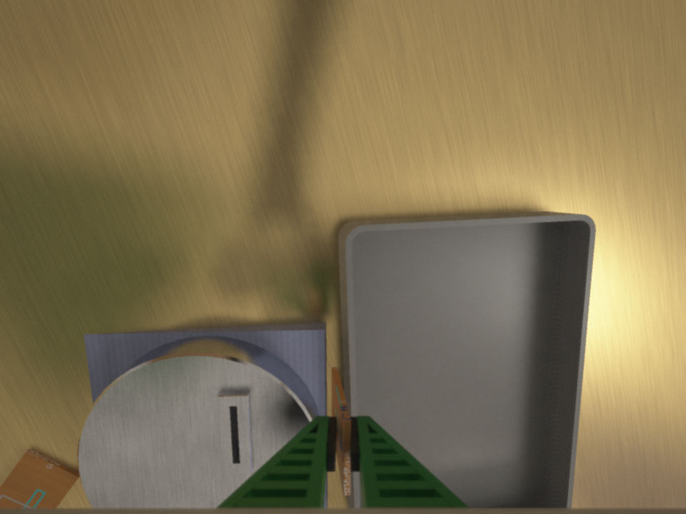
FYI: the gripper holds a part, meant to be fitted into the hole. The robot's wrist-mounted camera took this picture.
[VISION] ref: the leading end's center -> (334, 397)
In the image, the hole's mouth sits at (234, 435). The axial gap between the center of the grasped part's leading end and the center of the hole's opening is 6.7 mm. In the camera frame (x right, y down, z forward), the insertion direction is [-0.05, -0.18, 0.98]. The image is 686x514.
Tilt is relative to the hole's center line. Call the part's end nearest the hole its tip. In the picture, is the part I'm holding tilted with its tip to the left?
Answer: Yes
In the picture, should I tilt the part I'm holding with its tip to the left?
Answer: No
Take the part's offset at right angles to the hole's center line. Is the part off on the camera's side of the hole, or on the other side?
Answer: the camera's side
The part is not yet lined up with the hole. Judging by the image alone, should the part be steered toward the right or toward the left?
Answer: Toward the left
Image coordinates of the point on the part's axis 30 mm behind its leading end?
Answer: (346, 454)
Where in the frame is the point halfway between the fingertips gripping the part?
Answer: (342, 424)
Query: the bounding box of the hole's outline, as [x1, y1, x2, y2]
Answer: [229, 406, 240, 463]
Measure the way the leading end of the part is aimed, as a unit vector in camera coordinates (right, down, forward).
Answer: [-0.13, -0.18, 0.97]
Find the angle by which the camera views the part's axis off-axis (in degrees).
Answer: 31 degrees
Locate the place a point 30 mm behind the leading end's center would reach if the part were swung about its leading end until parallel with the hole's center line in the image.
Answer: (337, 454)
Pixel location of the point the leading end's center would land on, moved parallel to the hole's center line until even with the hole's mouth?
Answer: (333, 387)
